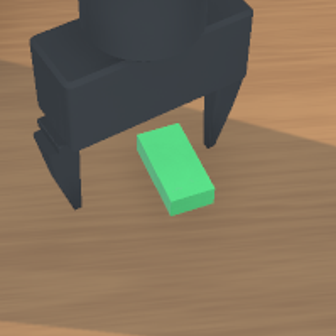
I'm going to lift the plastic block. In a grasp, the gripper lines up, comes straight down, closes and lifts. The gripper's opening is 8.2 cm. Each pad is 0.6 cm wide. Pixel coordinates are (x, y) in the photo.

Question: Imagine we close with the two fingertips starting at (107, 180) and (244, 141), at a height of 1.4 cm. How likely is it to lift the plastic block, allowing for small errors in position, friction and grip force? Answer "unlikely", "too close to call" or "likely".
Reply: too close to call
